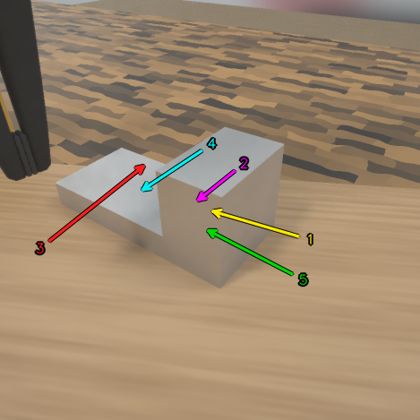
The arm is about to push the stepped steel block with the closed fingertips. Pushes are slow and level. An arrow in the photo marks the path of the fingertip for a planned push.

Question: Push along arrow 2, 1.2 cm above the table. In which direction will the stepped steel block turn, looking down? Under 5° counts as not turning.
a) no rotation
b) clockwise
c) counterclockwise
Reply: a
